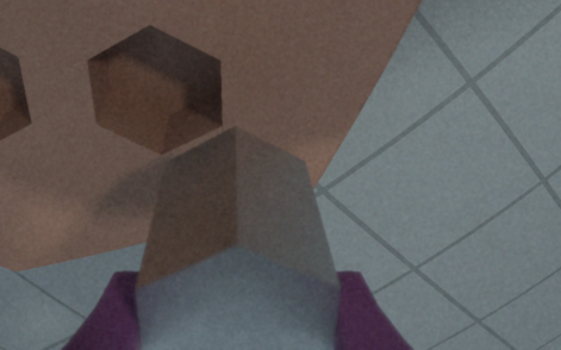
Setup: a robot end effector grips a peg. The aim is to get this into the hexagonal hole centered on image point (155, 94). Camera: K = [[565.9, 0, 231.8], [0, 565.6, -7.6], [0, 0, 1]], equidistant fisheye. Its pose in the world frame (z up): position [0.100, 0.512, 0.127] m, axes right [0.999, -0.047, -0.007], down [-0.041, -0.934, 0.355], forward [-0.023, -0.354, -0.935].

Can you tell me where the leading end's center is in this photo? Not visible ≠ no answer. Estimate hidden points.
[235, 196]
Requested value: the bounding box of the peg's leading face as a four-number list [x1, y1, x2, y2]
[166, 130, 304, 255]
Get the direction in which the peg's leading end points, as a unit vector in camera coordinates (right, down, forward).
[0.00, -0.16, 0.99]
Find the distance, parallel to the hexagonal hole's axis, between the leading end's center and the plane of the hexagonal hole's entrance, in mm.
27 mm
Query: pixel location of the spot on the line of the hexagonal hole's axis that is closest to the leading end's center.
[137, 170]
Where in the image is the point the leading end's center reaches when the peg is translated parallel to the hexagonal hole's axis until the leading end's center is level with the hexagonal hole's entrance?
[235, 117]
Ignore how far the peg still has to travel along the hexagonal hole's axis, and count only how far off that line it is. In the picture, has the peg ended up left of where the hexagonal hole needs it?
No
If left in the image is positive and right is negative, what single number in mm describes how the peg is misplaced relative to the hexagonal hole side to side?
-18 mm
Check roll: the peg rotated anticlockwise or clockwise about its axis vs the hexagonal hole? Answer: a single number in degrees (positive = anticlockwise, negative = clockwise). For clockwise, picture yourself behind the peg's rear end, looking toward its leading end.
-1
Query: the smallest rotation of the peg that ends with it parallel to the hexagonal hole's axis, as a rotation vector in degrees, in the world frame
[12, -1, 0]
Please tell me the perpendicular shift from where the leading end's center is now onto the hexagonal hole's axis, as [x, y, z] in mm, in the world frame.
[-17.5, 6.8, 0.0]
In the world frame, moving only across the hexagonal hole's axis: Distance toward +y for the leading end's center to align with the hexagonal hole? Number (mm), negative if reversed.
7
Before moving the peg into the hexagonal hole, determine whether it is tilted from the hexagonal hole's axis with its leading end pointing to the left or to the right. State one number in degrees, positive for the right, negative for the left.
1
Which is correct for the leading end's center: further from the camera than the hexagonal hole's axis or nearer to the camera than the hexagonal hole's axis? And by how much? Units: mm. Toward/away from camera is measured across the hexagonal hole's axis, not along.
Further, 4 mm
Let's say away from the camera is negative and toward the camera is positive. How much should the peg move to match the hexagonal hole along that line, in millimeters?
+4 mm
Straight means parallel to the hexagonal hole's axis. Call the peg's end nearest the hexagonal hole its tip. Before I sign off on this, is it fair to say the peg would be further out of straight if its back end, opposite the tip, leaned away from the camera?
No
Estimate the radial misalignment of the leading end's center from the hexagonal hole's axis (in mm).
19 mm
